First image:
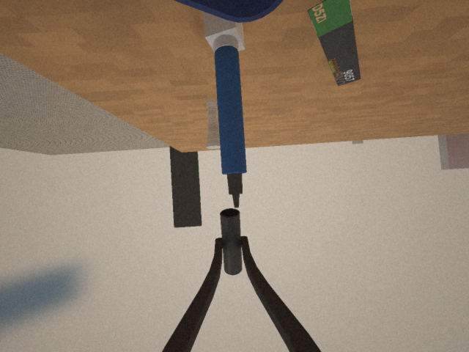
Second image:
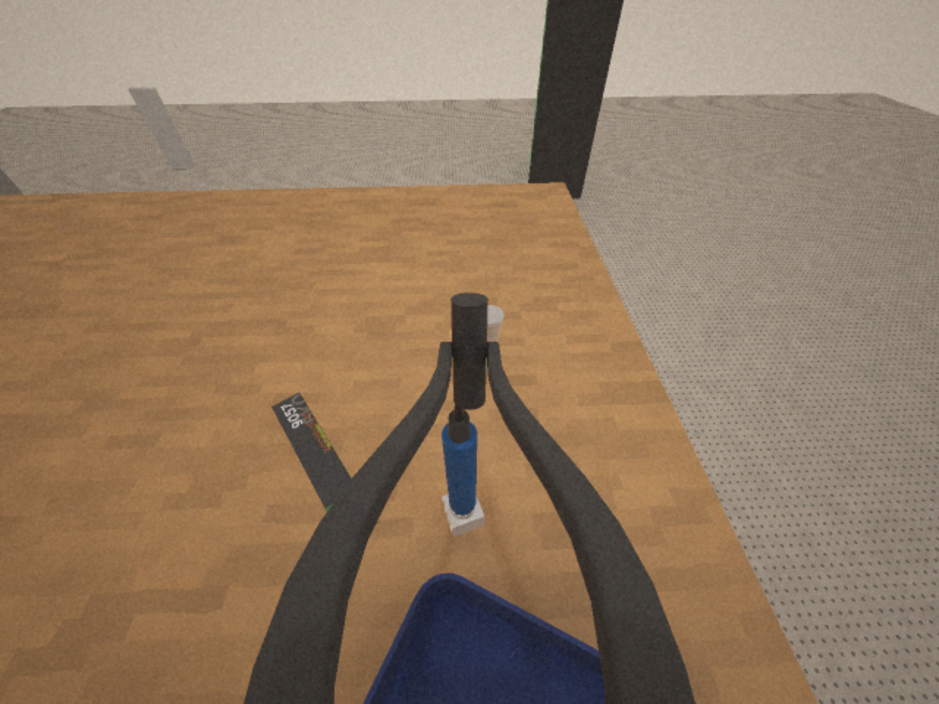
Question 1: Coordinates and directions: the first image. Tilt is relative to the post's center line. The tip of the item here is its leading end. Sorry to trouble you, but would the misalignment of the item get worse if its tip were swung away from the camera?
No
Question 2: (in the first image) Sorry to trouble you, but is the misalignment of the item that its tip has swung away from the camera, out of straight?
No
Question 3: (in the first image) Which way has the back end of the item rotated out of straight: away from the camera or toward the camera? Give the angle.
Away from the camera, 18°
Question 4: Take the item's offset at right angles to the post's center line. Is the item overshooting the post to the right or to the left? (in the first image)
left
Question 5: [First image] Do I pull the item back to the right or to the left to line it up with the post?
right
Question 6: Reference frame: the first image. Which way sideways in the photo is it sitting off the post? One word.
left
